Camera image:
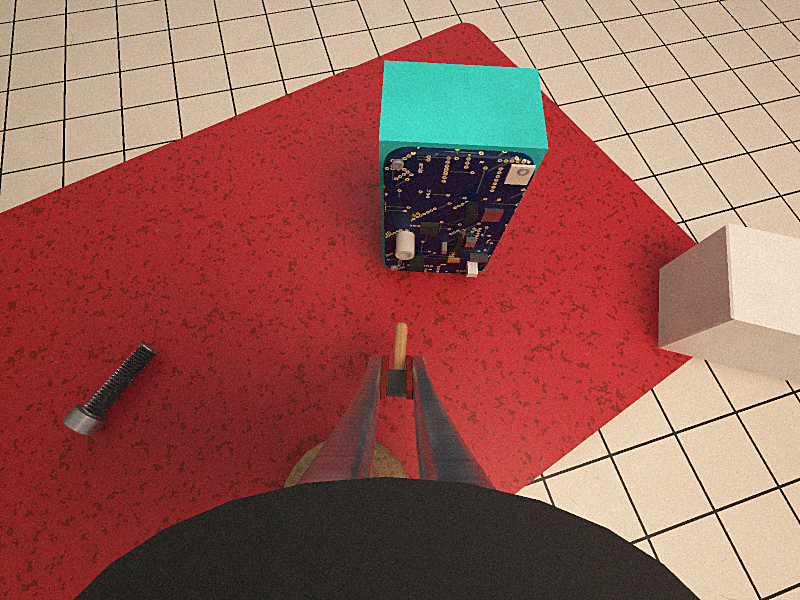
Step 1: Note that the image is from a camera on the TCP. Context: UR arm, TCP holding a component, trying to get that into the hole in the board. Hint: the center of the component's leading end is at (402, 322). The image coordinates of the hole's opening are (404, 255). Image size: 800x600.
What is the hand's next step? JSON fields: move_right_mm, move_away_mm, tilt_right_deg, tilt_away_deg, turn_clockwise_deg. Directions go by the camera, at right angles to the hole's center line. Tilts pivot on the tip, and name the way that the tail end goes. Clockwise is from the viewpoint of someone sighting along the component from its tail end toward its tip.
{"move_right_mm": 0.1, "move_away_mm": -0.5, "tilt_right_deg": 2, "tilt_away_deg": 0, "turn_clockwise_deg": 0}
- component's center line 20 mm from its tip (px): (398, 365)
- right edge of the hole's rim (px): (410, 255)
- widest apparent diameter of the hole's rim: 11 px
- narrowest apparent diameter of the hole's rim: 5 px
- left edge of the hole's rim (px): (399, 255)
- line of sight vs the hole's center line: 62°
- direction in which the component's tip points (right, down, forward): [0.08, -0.93, 0.37]

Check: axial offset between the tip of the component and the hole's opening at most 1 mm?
no
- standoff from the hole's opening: 34.0 mm
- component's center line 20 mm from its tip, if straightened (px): (400, 366)
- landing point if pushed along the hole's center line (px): (404, 256)
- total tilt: 2°
